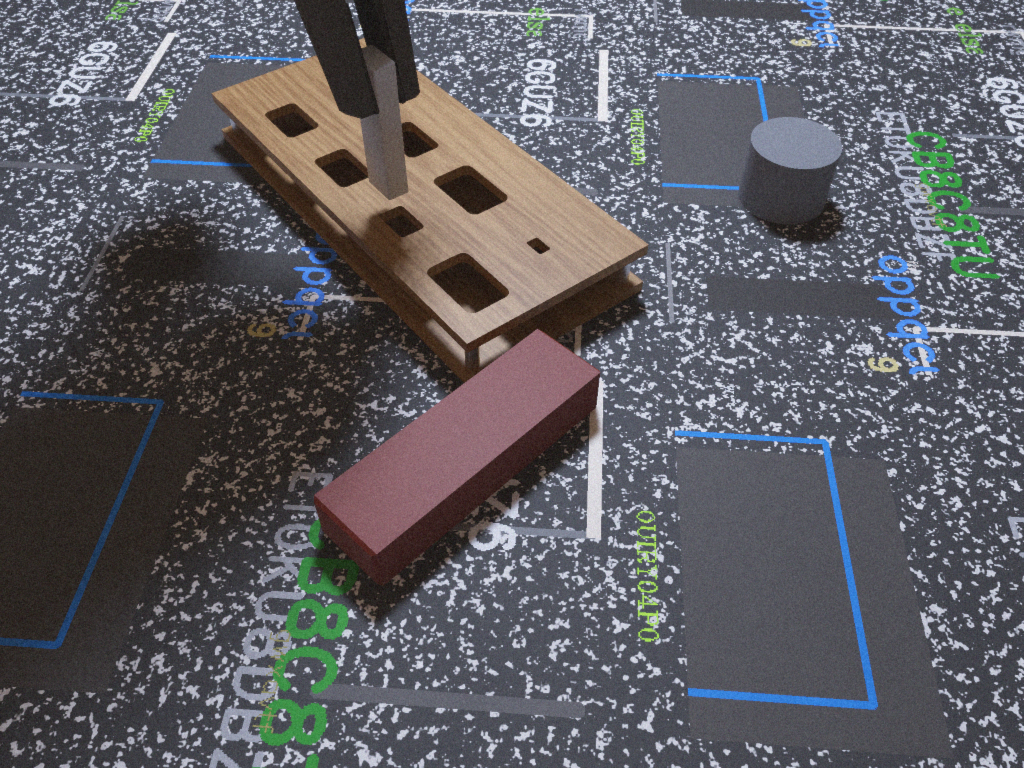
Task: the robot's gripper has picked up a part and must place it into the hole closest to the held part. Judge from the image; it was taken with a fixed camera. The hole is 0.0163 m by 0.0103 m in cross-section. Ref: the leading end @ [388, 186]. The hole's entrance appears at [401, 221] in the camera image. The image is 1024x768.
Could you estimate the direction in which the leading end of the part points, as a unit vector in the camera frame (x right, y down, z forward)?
[0.00, 0.65, 0.76]
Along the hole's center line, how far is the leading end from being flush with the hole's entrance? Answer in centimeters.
1.14 cm
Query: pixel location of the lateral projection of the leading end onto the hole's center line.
[398, 195]
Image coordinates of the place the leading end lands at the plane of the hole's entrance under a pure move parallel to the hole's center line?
[391, 211]
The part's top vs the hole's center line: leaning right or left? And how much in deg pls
0°
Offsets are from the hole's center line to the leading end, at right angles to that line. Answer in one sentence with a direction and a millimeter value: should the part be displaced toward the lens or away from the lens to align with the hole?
It should be displaced 5.9 mm toward the lens.
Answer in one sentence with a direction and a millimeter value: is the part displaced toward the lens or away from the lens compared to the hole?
It is displaced 5.9 mm away from the lens.
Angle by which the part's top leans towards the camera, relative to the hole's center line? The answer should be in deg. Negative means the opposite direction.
0
